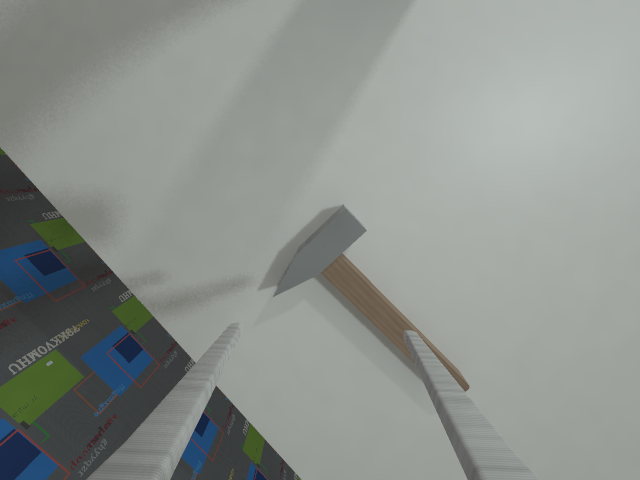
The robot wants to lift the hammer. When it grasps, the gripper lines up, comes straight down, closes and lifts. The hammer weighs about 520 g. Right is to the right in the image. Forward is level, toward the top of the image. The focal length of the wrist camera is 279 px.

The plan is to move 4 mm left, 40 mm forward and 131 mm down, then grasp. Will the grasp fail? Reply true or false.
true

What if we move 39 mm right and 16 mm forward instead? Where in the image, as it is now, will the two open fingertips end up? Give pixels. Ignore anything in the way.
(323, 296) and (490, 304)
